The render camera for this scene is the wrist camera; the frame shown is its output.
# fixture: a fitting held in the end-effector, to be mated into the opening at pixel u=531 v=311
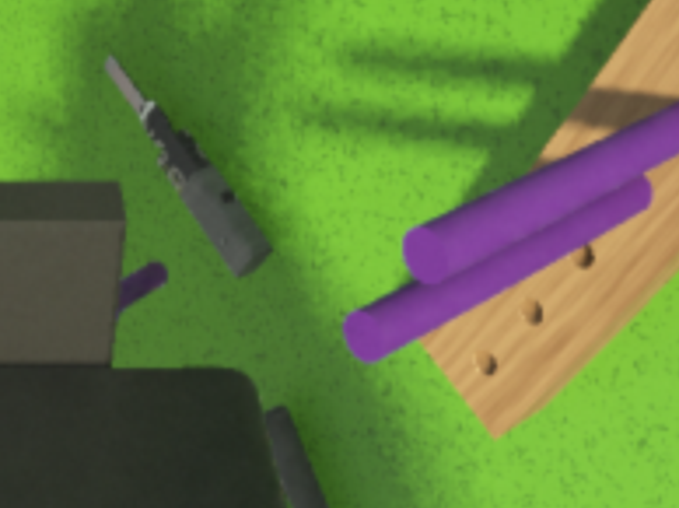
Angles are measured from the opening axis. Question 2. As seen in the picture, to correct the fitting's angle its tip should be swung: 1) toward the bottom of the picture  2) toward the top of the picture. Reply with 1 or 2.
1

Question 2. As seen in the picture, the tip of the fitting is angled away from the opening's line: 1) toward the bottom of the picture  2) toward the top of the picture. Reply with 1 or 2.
2

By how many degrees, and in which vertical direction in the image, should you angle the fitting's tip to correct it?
7° down

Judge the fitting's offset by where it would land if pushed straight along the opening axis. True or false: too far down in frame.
False

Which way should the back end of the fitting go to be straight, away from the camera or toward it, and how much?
Away from the camera, 13 degrees.

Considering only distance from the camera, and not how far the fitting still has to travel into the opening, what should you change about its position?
Move it closer to the camera

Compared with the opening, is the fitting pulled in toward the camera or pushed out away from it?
Pushed out
